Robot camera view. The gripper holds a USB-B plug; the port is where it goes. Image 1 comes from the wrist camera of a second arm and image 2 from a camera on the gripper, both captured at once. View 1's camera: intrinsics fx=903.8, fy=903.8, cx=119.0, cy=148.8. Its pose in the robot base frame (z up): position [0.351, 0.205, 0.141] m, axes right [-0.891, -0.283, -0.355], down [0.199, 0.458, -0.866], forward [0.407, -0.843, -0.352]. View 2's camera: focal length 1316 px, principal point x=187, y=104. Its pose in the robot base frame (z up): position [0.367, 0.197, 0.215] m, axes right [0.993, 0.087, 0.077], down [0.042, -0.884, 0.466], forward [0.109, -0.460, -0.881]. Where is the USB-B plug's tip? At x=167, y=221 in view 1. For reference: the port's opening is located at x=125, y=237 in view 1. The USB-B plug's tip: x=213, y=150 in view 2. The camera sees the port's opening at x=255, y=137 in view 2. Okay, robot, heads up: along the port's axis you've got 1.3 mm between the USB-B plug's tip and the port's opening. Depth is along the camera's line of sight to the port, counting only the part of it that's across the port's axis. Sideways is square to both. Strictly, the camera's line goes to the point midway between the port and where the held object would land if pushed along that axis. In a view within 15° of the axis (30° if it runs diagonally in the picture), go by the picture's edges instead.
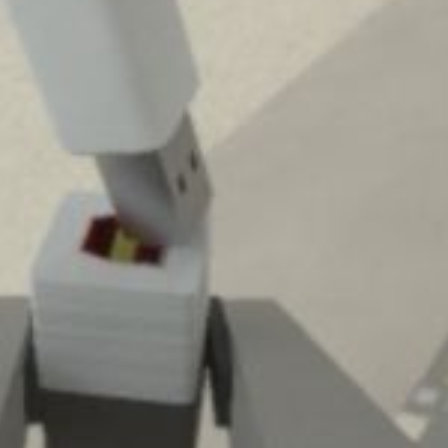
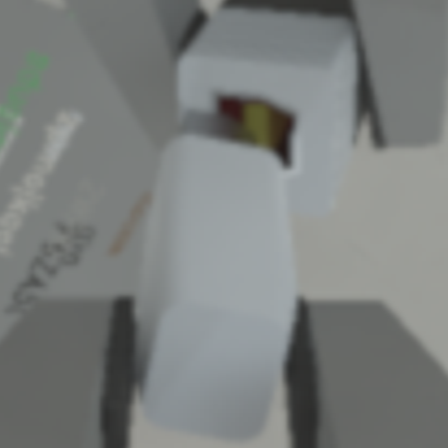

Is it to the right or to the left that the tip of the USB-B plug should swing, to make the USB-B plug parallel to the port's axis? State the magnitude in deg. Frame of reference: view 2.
right, 11 deg

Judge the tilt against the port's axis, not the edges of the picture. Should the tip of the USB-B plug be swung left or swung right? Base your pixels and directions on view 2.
It should be swung right.

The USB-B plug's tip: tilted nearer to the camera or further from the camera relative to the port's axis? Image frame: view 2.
further

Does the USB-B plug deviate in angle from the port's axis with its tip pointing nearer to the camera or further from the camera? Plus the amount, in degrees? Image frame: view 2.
further, 11 deg

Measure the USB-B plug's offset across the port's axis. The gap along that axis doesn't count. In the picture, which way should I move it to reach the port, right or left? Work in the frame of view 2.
right

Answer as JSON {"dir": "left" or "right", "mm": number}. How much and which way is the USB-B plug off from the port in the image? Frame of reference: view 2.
{"dir": "left", "mm": 3.1}

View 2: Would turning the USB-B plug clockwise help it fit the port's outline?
No.

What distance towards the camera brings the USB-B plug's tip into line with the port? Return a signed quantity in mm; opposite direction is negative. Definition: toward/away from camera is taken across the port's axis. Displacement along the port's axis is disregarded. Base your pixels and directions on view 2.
2.9

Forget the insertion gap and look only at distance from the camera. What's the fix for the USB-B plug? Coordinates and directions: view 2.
Move it toward the camera.
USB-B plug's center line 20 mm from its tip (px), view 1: x=107, y=40
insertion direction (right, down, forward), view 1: [0.02, 0.88, 0.47]
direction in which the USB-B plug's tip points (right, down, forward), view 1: [0.29, 0.83, 0.48]
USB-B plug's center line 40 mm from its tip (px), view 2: x=213, y=371
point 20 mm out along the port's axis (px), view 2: x=202, y=240
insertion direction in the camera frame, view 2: [0.27, -0.42, 0.86]
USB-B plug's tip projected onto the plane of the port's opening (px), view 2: x=216, y=144
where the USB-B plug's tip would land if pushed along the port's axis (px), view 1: x=167, y=233
